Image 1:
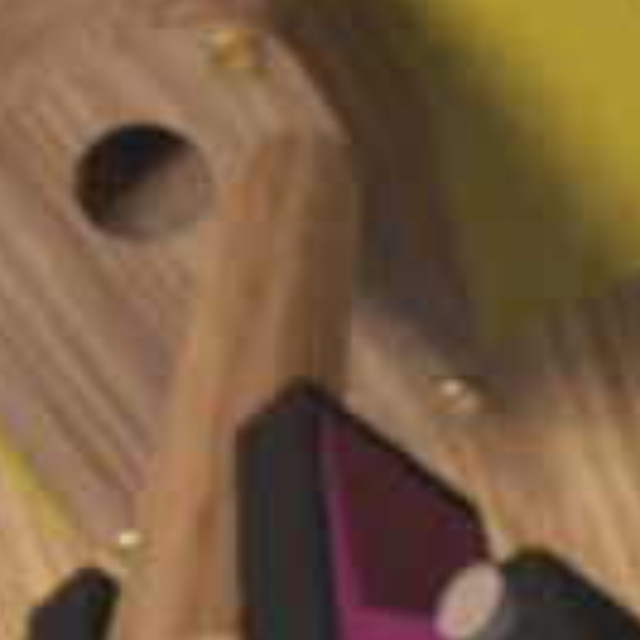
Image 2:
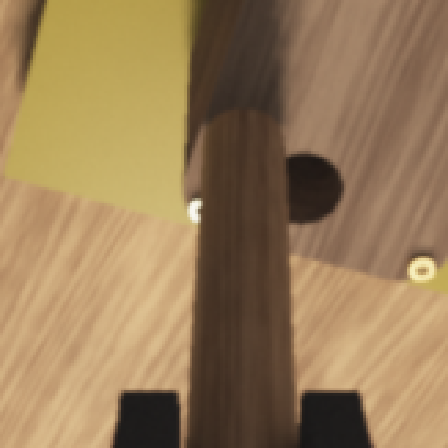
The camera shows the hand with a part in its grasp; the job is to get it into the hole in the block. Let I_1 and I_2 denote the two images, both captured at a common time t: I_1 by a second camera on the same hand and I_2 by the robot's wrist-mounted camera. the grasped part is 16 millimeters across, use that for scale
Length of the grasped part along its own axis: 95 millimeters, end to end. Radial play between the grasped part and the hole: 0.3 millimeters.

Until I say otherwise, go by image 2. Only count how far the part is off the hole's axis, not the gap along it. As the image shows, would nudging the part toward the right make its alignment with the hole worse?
No
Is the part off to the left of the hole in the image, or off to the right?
It's off to the left.
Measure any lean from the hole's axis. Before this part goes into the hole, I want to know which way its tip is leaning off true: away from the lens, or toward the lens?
Toward the lens
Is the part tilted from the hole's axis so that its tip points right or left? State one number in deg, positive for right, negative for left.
3
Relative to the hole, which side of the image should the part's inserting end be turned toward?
Left
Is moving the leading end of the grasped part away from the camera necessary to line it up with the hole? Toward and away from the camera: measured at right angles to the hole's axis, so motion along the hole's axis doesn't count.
Yes
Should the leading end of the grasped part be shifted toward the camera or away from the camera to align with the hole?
Away
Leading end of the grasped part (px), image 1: (291, 194)
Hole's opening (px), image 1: (143, 184)
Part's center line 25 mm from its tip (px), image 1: (276, 287)
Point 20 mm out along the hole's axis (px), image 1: (138, 279)
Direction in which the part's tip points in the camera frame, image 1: [0.11, -0.32, 0.94]
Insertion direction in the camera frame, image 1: [0.00, -0.45, 0.89]
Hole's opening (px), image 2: (302, 189)
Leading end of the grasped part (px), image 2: (243, 142)
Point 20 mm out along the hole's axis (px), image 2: (310, 240)
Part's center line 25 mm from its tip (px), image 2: (243, 225)
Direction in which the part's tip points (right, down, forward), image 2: [0.03, -0.60, 0.80]
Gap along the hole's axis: 3.5 mm
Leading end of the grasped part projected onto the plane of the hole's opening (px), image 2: (243, 134)
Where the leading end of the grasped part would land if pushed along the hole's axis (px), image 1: (290, 179)
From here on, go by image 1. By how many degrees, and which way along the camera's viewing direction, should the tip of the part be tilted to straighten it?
8° toward the camera
